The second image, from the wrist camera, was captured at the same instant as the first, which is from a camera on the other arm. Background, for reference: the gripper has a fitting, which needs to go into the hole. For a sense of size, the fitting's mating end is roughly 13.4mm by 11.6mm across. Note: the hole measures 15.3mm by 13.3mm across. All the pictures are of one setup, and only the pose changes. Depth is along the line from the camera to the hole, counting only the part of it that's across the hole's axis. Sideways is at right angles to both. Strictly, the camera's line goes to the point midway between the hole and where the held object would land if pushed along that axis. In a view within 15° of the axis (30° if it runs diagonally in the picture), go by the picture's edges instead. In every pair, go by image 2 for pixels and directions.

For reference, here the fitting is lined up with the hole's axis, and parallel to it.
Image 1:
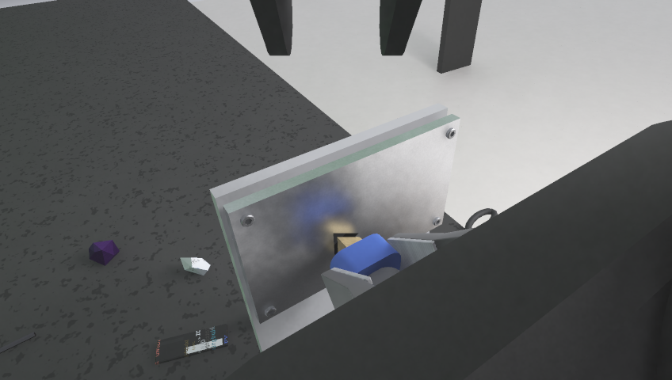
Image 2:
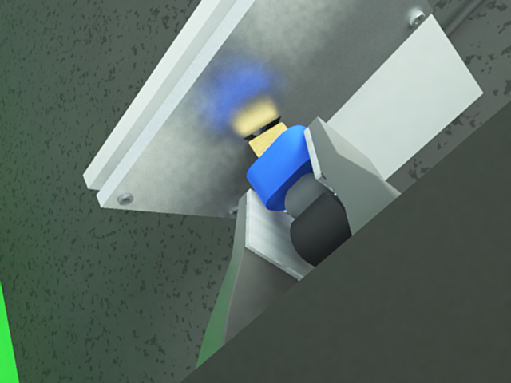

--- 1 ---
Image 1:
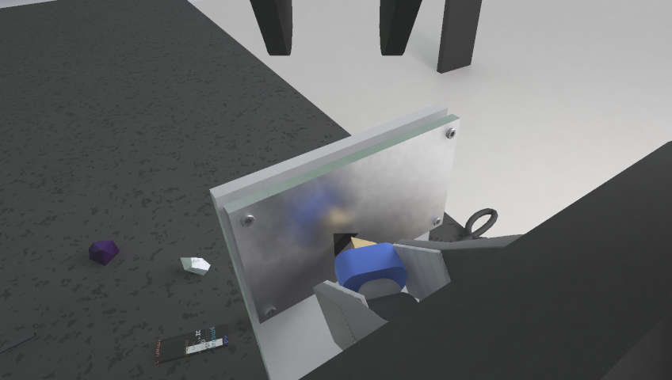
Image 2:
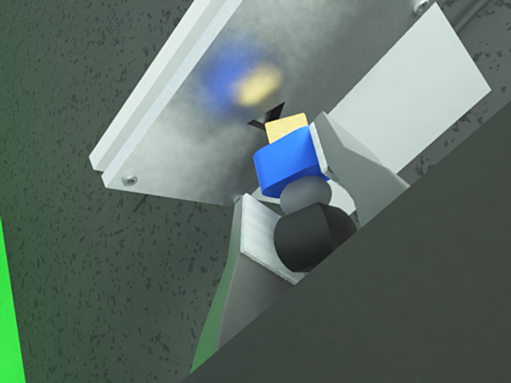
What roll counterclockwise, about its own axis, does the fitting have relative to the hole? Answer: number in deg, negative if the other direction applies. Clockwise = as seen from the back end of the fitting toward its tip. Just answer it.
-1
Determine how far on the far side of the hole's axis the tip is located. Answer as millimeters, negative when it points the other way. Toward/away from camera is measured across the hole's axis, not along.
-1.6
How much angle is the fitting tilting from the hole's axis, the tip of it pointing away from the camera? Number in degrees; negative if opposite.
-6
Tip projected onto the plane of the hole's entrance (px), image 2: (276, 110)

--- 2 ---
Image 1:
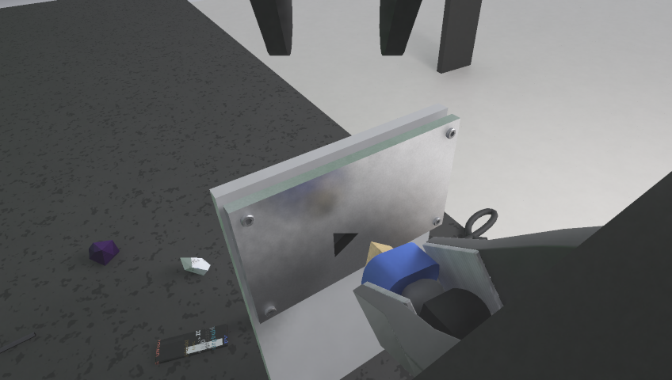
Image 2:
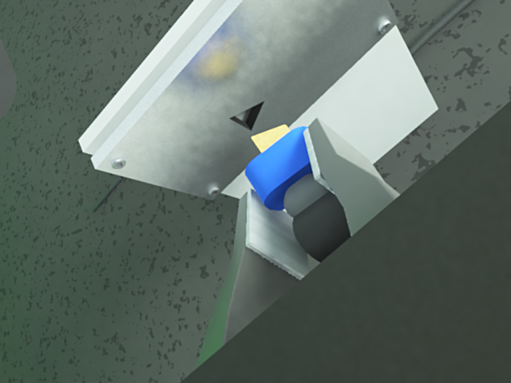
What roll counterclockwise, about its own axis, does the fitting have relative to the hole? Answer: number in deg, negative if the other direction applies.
-11
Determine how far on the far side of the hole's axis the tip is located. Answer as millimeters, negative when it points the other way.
-9.1
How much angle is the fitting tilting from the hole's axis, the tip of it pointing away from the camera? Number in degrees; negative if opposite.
0
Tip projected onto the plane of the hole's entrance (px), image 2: (242, 102)

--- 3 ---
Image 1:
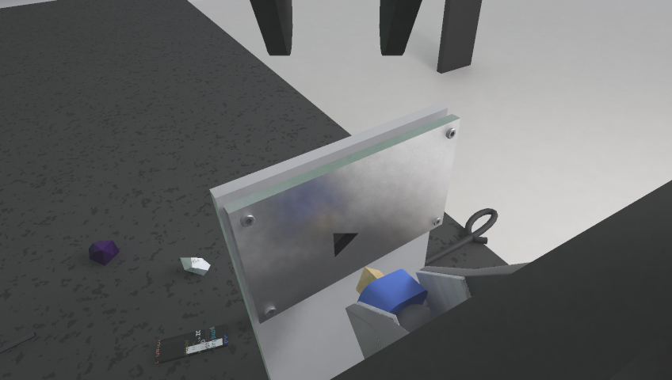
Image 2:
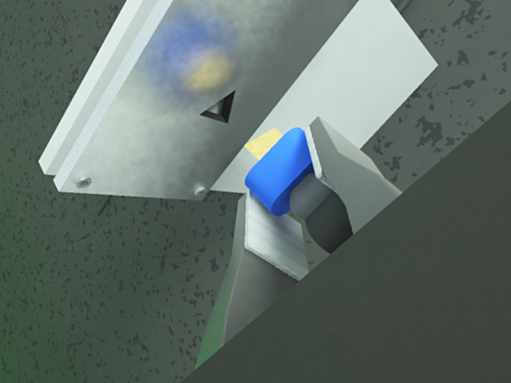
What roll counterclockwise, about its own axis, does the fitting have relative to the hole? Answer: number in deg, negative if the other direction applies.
-18
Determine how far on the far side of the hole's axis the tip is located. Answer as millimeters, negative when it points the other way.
5.4
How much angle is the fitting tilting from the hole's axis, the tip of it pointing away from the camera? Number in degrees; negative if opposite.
-3
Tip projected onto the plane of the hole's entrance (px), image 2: (232, 112)

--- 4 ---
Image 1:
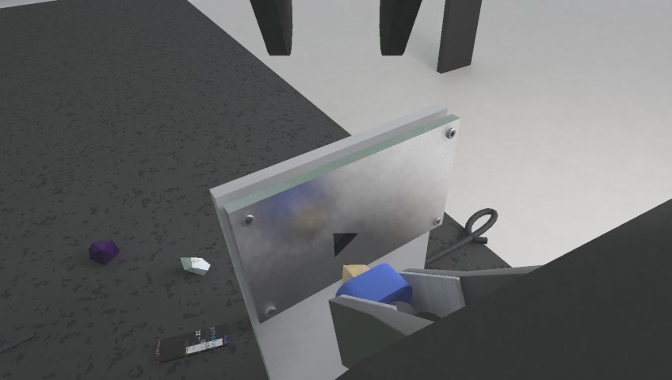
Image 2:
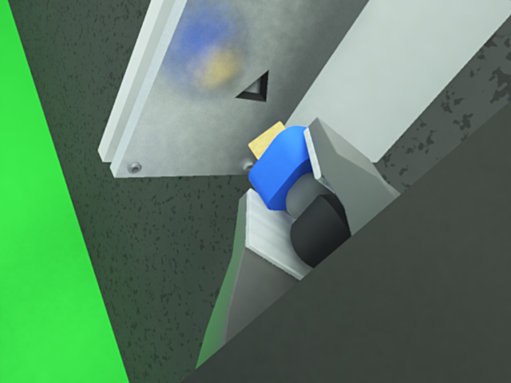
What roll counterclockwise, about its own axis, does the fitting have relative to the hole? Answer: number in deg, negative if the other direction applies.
-4
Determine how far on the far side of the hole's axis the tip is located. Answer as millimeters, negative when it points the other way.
3.1
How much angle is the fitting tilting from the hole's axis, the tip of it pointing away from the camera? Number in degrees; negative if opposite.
0
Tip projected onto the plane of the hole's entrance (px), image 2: (244, 106)

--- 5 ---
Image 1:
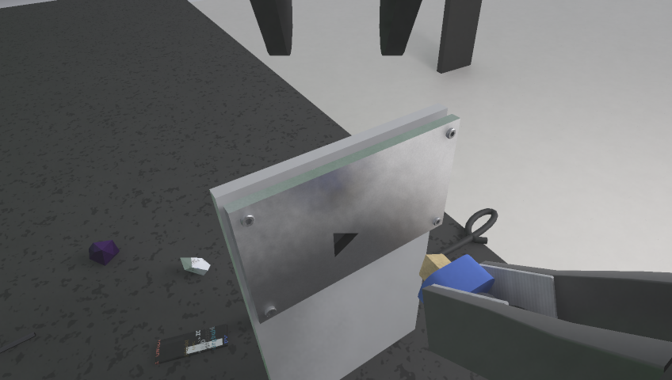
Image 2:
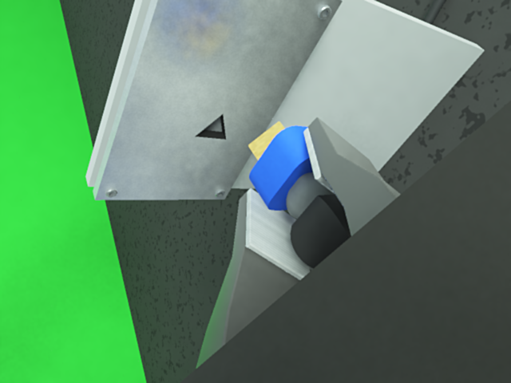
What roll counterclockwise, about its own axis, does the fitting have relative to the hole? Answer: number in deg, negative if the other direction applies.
-3
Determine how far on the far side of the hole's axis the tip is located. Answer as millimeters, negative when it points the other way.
-15.9
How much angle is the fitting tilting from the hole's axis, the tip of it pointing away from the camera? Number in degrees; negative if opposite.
-5
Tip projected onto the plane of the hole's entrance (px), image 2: (235, 85)
